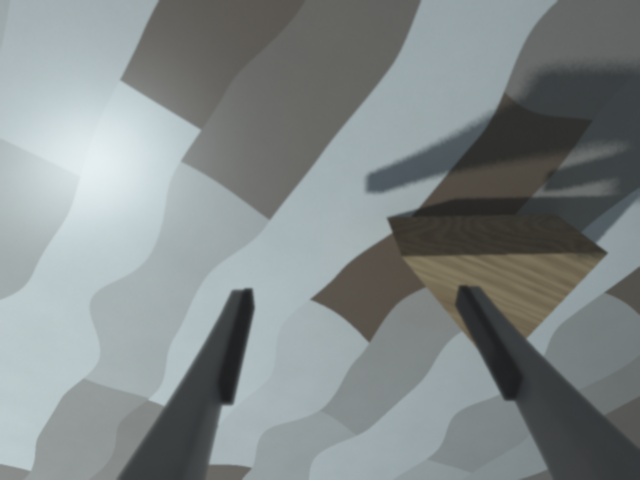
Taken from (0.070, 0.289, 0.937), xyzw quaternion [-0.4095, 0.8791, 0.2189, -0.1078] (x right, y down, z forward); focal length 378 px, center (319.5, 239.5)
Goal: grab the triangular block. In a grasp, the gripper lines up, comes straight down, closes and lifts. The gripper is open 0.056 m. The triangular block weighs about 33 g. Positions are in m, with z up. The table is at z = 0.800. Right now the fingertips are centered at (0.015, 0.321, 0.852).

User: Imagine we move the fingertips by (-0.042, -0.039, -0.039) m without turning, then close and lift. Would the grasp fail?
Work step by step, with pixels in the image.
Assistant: Open fingertips: (421, 250) and (568, 248)
Their height above the table: 0.013 m
Way in: a finger hits the triangular block at (426, 282).
Answer: Yes
